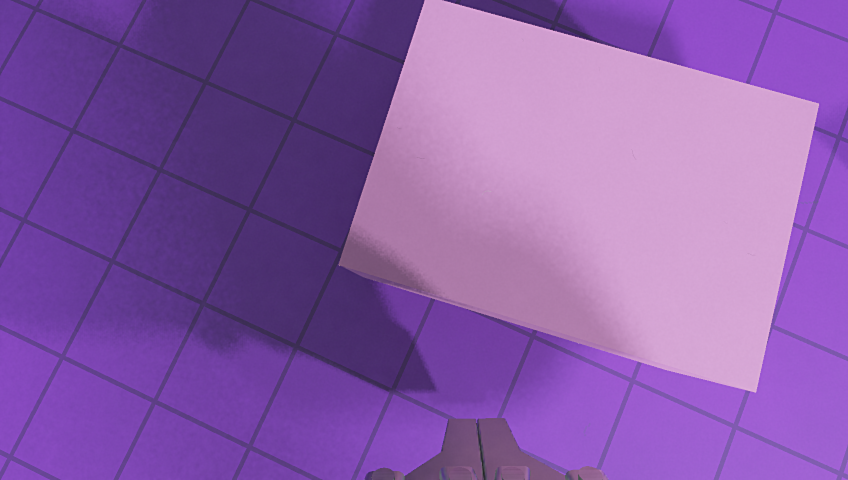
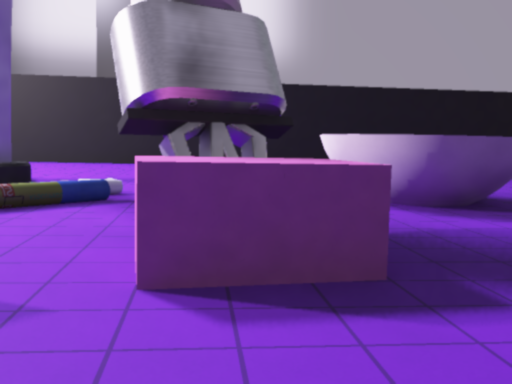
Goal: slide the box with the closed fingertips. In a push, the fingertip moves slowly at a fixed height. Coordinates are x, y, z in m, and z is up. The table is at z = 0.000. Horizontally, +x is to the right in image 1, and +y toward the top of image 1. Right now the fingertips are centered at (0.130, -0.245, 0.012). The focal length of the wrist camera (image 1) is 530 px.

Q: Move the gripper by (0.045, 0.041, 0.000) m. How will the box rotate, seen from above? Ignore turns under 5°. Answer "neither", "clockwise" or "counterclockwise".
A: counterclockwise
